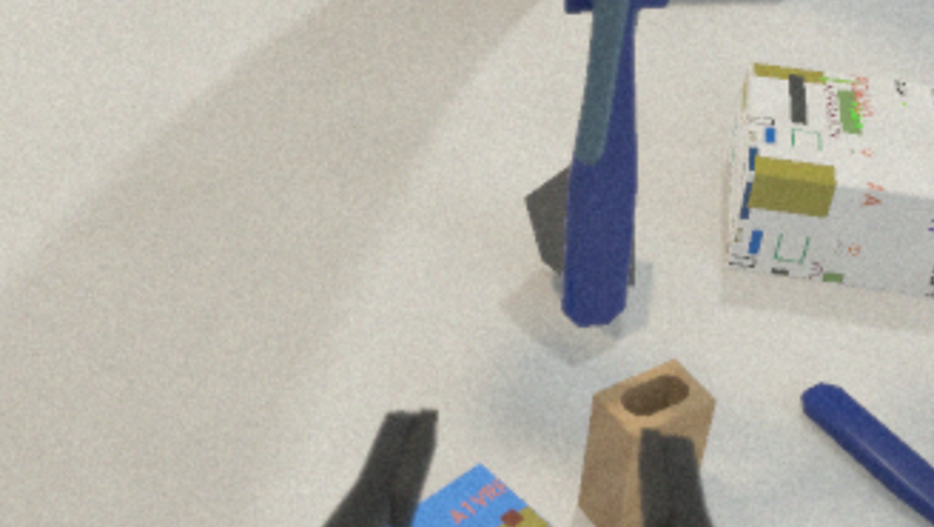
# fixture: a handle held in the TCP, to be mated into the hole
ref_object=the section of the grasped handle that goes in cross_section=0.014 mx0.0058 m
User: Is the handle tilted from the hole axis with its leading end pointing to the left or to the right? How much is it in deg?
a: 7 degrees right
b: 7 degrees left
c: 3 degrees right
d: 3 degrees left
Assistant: c
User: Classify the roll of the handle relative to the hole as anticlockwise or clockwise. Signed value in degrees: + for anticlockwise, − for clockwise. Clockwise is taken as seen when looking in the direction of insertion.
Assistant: -22
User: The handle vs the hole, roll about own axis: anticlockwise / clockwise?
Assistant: Clockwise
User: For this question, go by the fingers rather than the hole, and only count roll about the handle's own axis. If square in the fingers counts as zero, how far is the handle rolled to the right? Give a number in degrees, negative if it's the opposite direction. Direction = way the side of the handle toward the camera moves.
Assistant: 29
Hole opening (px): x=655, y=395
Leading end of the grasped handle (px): x=592, y=320
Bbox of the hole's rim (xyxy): [620, 375, 689, 416]
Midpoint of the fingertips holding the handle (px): x=596, y=145
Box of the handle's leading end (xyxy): [573, 314, 611, 327]
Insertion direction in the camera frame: [-0.06, 0.79, 0.61]
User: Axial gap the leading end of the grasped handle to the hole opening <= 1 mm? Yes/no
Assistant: No
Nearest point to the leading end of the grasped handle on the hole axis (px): x=668, y=327
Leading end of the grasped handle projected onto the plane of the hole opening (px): x=583, y=388
